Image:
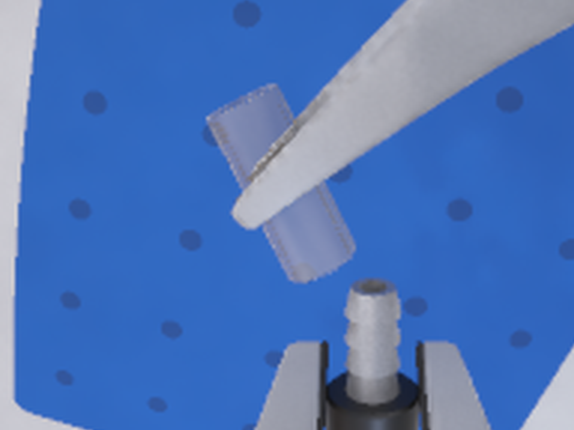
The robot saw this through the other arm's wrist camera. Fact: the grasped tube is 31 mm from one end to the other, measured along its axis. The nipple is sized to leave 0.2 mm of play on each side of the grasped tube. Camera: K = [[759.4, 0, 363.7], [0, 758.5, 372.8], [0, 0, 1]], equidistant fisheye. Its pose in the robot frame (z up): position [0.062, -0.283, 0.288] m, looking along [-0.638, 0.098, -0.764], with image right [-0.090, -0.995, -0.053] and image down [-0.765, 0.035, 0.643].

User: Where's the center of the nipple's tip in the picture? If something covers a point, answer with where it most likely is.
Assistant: (373, 286)
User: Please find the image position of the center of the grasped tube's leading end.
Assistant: (322, 263)
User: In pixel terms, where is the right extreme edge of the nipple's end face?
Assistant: (395, 286)
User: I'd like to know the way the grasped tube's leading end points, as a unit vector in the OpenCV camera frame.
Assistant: [0.40, 0.79, 0.46]
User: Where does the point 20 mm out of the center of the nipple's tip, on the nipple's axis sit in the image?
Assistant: (373, 171)
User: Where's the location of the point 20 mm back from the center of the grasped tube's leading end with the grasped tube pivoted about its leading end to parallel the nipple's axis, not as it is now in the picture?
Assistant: (320, 149)
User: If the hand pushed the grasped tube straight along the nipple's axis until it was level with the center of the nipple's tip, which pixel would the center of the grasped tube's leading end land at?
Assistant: (323, 276)
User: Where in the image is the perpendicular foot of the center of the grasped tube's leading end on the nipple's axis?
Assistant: (373, 272)
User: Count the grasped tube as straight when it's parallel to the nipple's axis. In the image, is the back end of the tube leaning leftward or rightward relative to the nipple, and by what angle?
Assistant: Leftward, 24°
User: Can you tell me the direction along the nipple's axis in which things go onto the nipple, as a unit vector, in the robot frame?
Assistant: [-0.98, 0.08, 0.16]
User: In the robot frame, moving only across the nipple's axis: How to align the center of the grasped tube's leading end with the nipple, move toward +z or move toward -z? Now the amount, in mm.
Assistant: 3.7 mm +z
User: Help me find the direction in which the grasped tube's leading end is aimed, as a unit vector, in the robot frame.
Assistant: [-0.94, -0.33, 0.13]
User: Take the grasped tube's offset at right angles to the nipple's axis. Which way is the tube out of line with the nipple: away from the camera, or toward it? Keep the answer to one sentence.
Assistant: It is out of line away from the camera.
